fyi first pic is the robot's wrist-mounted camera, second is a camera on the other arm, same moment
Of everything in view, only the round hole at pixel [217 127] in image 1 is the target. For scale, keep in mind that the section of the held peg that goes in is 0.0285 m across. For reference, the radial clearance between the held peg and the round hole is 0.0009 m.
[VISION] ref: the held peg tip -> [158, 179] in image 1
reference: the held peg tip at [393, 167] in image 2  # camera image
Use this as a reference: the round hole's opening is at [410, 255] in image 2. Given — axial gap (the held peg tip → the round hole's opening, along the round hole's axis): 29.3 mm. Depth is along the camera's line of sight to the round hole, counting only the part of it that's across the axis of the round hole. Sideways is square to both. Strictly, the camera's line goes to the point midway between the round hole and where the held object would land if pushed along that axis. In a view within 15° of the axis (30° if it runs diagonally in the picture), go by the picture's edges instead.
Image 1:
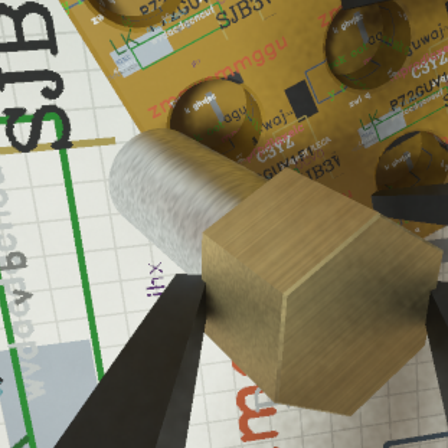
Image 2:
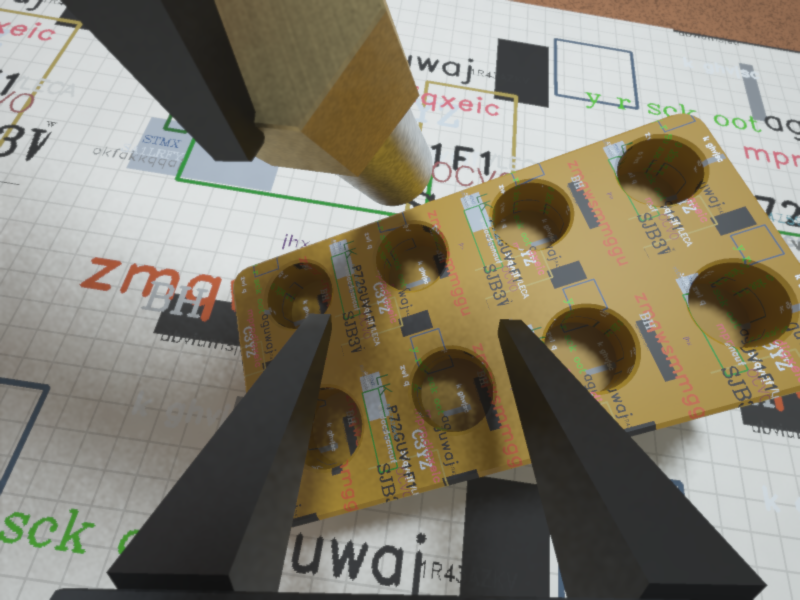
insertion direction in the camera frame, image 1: [-0.28, -0.47, 0.84]
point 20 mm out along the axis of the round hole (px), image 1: [229, 147]
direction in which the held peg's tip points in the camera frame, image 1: [-0.58, -0.38, 0.72]
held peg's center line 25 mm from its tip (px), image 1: [200, 208]
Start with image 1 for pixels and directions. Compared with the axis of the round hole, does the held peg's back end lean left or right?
right
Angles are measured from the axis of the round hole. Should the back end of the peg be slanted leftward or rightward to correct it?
It should be slanted leftward.
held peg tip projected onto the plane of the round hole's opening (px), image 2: [409, 207]
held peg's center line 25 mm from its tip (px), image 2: [373, 143]
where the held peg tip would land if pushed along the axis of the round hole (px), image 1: [149, 144]
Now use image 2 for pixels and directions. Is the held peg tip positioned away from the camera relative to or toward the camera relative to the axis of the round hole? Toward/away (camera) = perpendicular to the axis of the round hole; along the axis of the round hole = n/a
away
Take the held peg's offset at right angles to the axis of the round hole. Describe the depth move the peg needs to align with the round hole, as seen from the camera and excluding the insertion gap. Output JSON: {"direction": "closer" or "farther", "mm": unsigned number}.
{"direction": "closer", "mm": 21.2}
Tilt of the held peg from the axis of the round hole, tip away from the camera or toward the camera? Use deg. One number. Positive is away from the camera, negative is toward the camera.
17.1
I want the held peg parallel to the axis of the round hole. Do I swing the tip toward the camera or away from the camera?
toward
